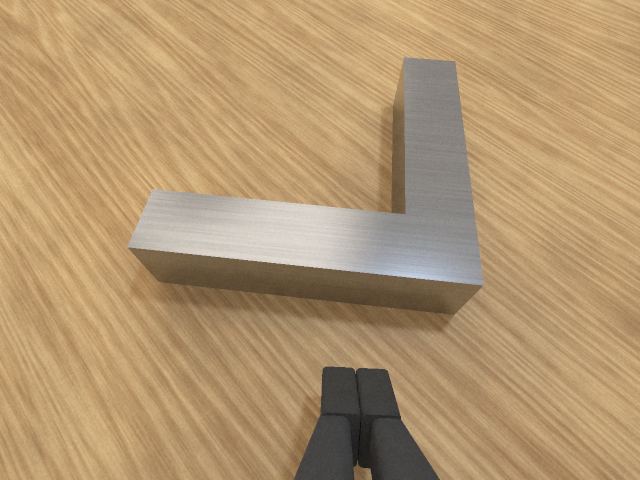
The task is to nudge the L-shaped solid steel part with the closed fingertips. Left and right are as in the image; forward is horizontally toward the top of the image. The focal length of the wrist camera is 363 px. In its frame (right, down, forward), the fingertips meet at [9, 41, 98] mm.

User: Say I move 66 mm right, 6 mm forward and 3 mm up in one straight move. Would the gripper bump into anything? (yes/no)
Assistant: no

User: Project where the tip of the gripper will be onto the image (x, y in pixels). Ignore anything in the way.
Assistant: [594, 366]

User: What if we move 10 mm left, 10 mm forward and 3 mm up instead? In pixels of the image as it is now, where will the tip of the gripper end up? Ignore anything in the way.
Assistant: [316, 349]

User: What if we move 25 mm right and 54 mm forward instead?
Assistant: [419, 223]

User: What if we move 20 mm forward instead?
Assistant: [350, 317]
